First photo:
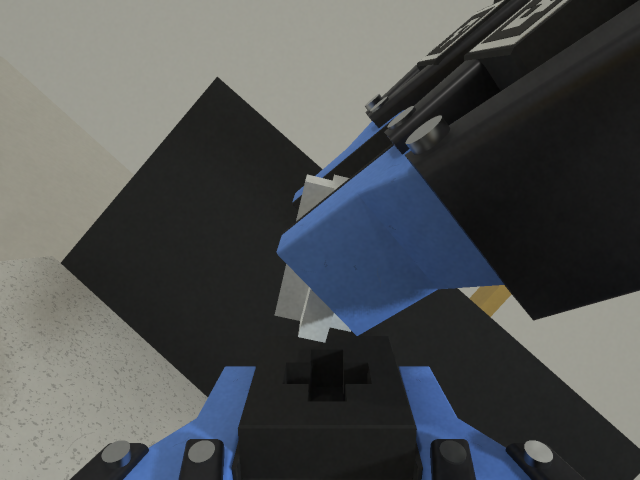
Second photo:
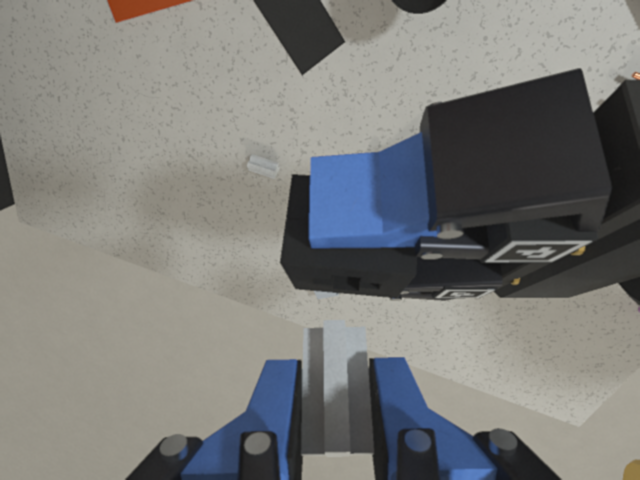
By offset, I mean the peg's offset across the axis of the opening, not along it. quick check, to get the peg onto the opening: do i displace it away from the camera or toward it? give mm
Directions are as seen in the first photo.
toward the camera, 2.2 mm
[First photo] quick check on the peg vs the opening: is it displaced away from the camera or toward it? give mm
away from the camera, 2.2 mm
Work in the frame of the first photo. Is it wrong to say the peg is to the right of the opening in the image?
Yes
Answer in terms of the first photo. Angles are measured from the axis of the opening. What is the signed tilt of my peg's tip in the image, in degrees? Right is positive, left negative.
-14°
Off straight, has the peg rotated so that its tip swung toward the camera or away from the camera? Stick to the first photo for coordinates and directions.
Away from the camera
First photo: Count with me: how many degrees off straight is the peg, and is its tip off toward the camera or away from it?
7 degrees, away from the camera.
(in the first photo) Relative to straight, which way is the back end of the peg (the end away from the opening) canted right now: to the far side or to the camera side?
Camera side
